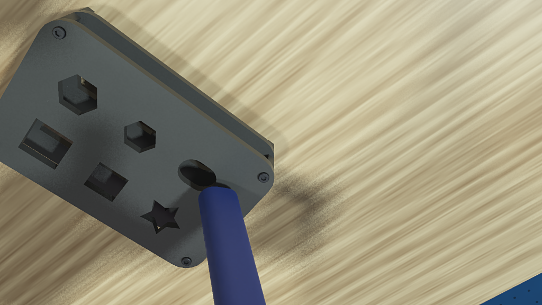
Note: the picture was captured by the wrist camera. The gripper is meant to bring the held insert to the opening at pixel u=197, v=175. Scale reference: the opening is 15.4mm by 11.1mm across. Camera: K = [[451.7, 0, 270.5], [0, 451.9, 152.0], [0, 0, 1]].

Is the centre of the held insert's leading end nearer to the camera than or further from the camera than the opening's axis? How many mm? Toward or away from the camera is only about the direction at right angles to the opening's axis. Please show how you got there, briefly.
Tip at [217, 197], opening at [197, 175]
Gap along the axis ≈ 4.8 mm
Pushed straight in, it lands at [219, 191]
Its miss has a component of 9.8 px further from the camera
Scale that way ≈ 2.26 px/mm
Offset = 9.8 / 2.26 = 4.3 mm
Final answer: Further, 4.3 mm
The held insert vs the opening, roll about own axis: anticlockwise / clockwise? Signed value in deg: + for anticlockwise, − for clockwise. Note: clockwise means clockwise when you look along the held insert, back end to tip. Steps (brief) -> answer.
Across its tip, its midline runs from [200, 195] to [235, 200]
Matched to the opening, that would run from [202, 190] to [232, 204]
So it's rolled about 19° anticlockwise
Final answer: 19
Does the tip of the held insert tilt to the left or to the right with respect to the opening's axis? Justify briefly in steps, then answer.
Tip at [217, 197]
30 mm back along its center line: [230, 257]
If it were straight, that would be at [207, 247]
The difference has a component of 25.2 px to the right
At about 3.13 px/mm, that's 25.2 / 3.13 = 8.1 mm
Its back end leans asin(8.1 / 30) = 16° that way, so its tip points to the left
Final answer: Left
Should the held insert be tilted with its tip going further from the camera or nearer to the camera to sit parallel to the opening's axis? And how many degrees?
Further, 5°
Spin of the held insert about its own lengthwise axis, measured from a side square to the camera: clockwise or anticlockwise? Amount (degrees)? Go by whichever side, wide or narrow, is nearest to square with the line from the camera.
Clockwise, 26°
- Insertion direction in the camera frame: [0.00, -0.44, 0.90]
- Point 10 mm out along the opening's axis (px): [192, 189]
